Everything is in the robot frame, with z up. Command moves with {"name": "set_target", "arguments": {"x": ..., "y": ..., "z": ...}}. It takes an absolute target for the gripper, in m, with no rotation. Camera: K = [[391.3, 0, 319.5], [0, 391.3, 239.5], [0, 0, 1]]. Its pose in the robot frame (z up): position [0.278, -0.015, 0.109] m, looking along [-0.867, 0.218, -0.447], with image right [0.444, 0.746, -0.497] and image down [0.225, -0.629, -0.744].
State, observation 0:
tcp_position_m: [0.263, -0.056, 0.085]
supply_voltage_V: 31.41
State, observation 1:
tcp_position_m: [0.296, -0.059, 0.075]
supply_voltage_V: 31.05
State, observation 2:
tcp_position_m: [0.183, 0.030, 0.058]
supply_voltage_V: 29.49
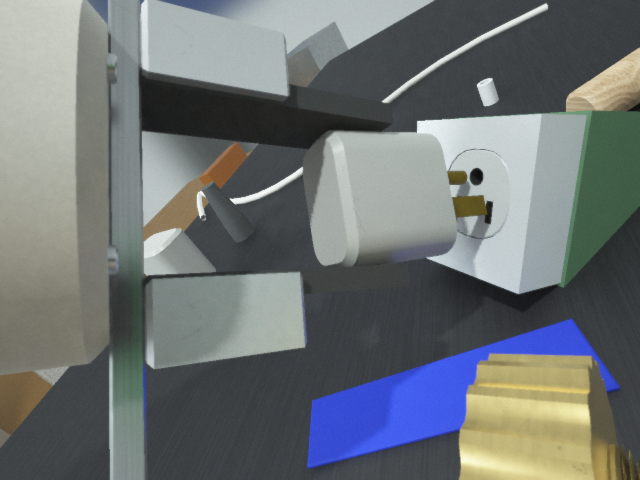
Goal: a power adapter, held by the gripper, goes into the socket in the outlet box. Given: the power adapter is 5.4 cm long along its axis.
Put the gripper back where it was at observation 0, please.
{"name": "set_target", "arguments": {"x": 0.263, "y": -0.056, "z": 0.085}}
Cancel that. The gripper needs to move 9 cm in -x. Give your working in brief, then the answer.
Now at [0.183, 0.030, 0.058]
Move by [-0.090, 0.000, 0.000]
x: 0.183 - 0.090 = 0.093
y: 0.030 + 0.000 = 0.030
z: 0.058 + 0.000 = 0.058
=> {"name": "set_target", "arguments": {"x": 0.093, "y": 0.030, "z": 0.058}}
